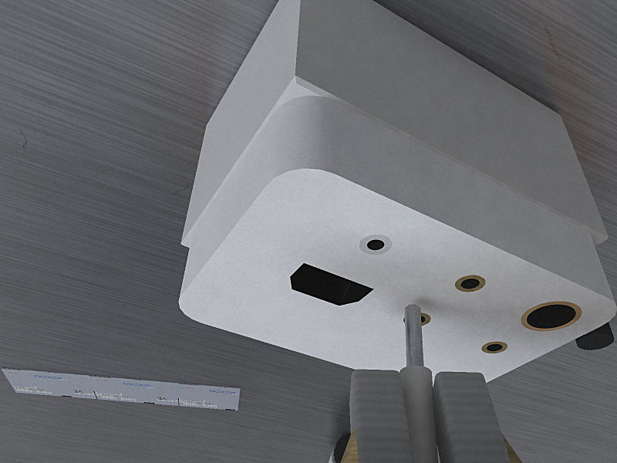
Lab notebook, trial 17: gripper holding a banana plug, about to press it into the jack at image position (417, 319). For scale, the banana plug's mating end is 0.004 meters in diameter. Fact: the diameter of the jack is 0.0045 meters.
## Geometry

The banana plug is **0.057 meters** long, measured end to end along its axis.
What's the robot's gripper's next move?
Tilt the banana plug's tail end 2.5 degrees to the right, pivoting on its tip. Shift the banana plug 0.9 mm to the right and 11.0 mm further from the camera. Then guide it straight in.
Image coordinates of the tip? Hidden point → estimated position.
(412, 307)
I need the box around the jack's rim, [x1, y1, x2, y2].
[408, 315, 425, 323]
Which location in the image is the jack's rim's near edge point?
(416, 315)
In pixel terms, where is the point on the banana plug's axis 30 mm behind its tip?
(418, 423)
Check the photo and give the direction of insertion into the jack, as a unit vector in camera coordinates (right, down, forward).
[0.03, -0.78, 0.63]
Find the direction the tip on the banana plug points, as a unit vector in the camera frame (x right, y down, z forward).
[0.07, -0.77, 0.64]
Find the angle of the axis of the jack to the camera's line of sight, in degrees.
59.5 degrees
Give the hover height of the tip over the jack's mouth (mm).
2.8 mm
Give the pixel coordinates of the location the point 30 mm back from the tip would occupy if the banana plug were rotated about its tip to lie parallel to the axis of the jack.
(424, 424)
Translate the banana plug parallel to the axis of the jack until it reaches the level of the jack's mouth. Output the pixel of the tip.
(411, 297)
